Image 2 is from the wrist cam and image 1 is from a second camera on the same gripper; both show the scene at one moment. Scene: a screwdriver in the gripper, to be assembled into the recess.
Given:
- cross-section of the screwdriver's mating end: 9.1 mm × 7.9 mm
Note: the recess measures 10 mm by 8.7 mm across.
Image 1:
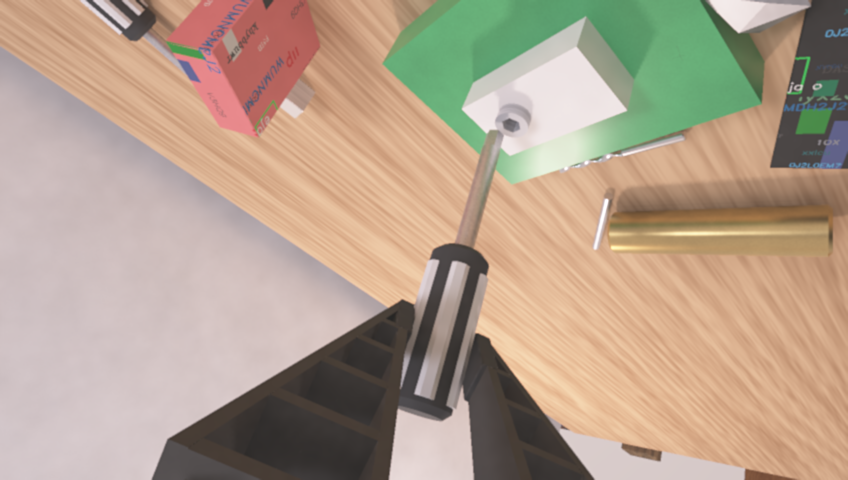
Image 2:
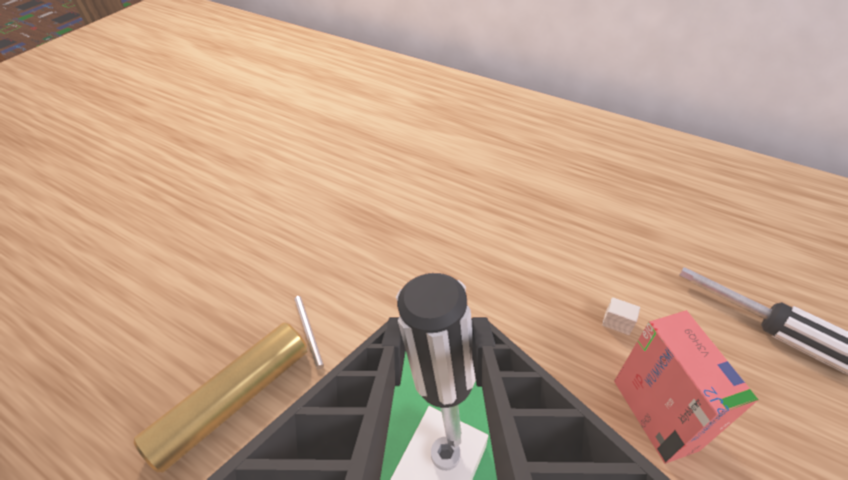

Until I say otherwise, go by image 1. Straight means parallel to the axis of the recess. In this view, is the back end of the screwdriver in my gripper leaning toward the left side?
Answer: No
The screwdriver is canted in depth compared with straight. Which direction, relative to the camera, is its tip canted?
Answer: Toward the camera
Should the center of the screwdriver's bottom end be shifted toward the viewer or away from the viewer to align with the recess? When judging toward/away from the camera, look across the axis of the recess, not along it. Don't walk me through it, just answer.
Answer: toward
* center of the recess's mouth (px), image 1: [511, 125]
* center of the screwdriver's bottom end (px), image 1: [495, 134]
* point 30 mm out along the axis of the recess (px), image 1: [493, 171]
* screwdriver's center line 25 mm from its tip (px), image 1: [484, 174]
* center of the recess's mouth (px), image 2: [445, 451]
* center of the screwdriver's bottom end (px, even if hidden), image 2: [454, 439]
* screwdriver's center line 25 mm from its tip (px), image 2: [451, 421]
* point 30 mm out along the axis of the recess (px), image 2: [446, 431]
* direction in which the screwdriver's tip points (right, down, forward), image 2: [0.11, 0.68, 0.72]
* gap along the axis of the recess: 5.1 mm
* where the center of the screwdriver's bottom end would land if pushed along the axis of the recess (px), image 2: [454, 442]
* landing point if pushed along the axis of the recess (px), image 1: [498, 126]
